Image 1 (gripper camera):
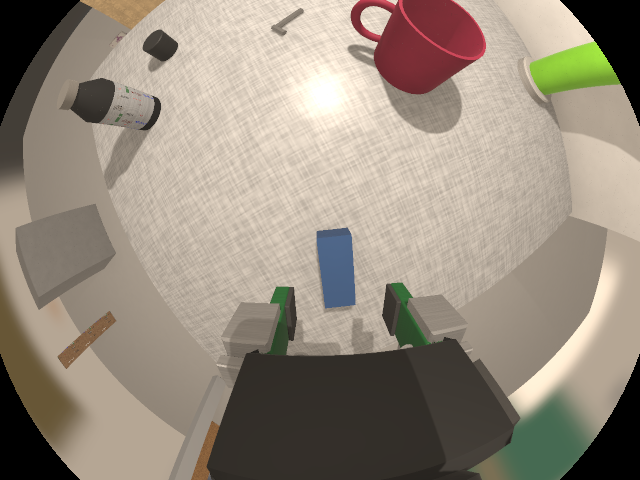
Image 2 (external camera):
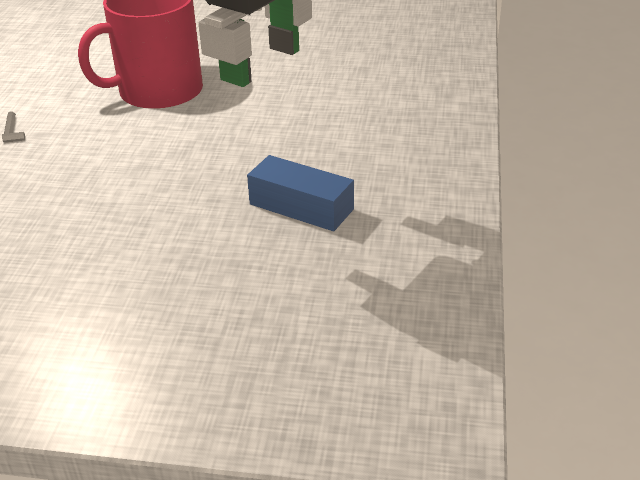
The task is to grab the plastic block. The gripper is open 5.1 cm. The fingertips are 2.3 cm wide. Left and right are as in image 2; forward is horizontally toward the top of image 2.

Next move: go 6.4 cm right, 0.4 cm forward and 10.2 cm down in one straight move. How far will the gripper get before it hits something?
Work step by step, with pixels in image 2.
Path of the gripper's tip: (260, 64) to (344, 171)
Height above the table: 12.7 cm to 2.5 cm
After 11.4 cm, a finger hits the plastic block at (333, 186).
Answer: About 11.4 cm
